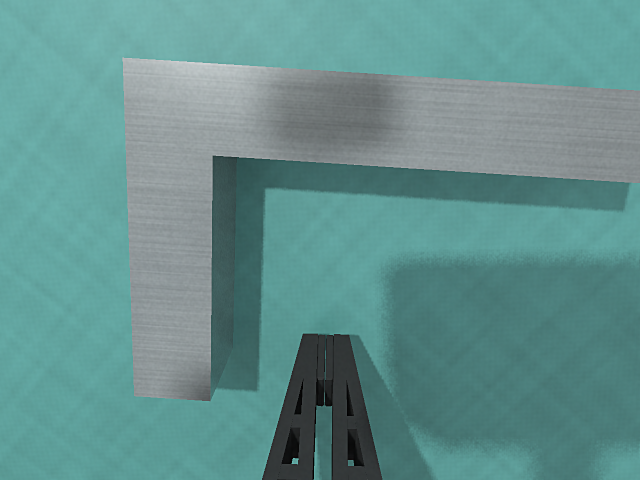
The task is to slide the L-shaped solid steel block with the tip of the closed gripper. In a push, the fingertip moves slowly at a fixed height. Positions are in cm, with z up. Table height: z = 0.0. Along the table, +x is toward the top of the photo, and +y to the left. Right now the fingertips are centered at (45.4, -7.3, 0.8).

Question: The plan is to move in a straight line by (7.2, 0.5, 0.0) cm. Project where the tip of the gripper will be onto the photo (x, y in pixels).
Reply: (306, 86)

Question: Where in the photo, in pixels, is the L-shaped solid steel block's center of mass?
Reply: (312, 173)

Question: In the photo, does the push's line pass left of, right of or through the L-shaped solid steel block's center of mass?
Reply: Through it

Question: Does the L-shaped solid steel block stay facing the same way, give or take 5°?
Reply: Yes.

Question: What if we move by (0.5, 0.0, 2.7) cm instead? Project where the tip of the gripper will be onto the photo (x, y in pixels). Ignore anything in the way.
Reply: (324, 385)
